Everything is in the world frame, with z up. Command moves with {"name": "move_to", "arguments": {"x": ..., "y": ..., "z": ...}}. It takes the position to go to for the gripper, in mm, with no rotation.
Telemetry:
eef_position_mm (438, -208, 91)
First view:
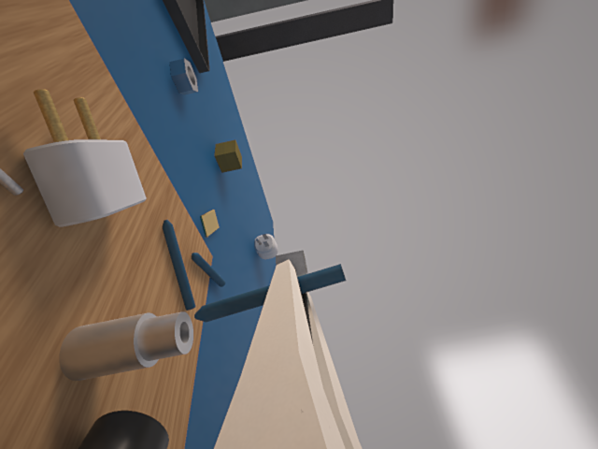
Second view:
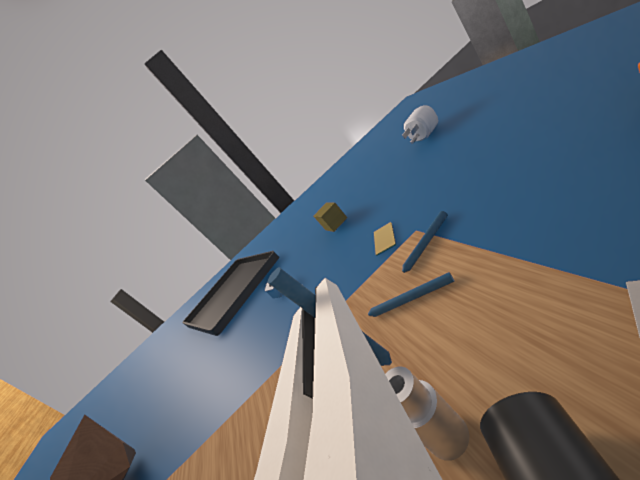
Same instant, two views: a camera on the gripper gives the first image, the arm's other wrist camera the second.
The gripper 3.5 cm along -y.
{"name": "move_to", "arguments": {"x": 438, "y": -243, "z": 91}}
